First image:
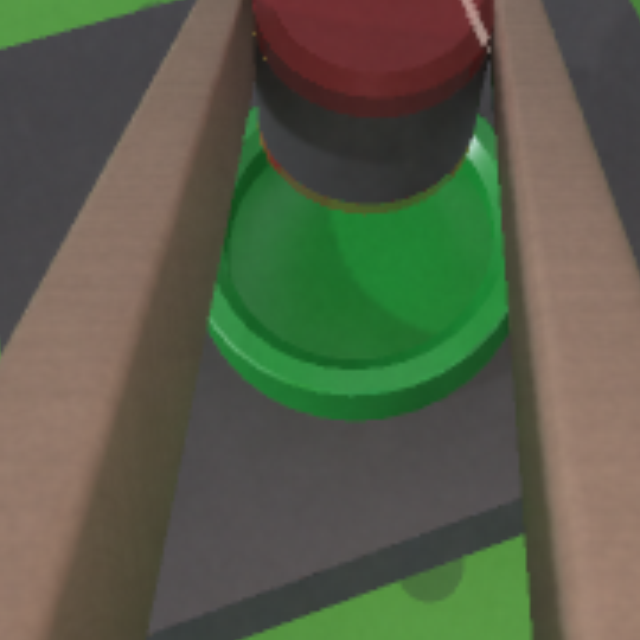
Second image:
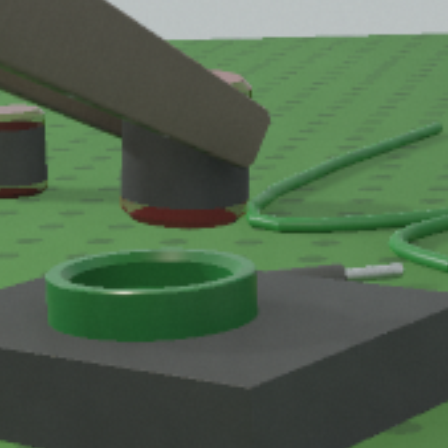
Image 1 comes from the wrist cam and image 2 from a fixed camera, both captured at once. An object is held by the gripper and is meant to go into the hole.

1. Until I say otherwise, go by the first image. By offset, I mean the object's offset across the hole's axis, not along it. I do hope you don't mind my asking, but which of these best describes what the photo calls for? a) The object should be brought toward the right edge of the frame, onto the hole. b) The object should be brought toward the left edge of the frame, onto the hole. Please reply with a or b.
b
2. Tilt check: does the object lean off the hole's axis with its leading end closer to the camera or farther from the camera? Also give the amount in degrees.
2° closer
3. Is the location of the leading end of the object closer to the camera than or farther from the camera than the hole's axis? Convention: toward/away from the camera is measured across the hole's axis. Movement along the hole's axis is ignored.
Farther
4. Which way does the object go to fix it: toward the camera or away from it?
Toward the camera, 9 mm.
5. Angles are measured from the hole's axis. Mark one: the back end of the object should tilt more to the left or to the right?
left
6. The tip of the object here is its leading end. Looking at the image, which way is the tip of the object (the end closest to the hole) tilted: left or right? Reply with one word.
left
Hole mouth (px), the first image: (358, 220)
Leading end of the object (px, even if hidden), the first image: (365, 123)
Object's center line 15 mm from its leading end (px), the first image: (370, 61)
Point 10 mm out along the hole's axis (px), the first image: (355, 187)
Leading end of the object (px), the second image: (184, 216)
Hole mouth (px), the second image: (150, 269)
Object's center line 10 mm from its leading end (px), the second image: (185, 172)
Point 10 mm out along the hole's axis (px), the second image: (148, 225)
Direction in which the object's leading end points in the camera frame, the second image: [-0.01, 0.98, 0.17]
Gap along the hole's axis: 11 mm
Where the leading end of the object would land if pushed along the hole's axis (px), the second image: (186, 264)
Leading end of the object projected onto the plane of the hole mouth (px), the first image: (368, 161)
